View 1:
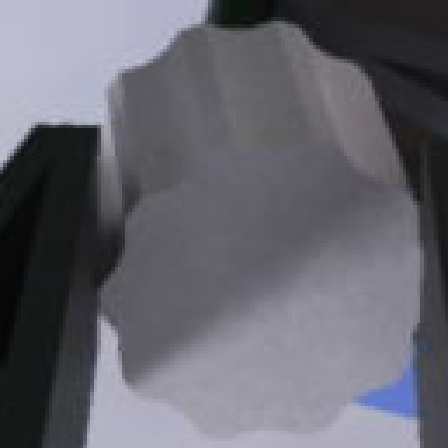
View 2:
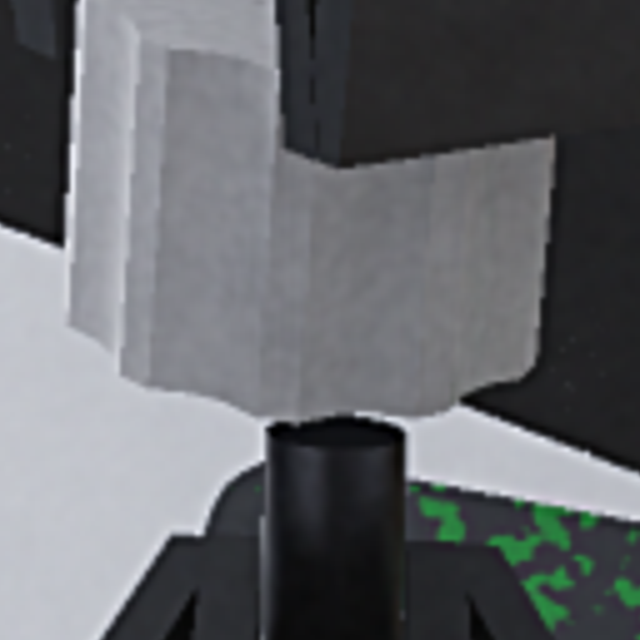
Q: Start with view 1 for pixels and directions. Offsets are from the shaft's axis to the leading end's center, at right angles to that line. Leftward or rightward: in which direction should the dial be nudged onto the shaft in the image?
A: Leftward
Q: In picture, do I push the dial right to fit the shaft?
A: No
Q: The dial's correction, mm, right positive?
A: -1 mm
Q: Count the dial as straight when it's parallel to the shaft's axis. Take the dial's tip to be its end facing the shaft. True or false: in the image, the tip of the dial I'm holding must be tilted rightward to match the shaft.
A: True
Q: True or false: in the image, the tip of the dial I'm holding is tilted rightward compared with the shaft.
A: False
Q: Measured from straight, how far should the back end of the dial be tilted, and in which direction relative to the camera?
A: 3°, toward the camera
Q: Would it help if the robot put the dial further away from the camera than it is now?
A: No
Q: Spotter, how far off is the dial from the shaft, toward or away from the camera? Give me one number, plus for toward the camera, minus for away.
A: -2 mm
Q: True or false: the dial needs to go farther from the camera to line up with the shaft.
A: False
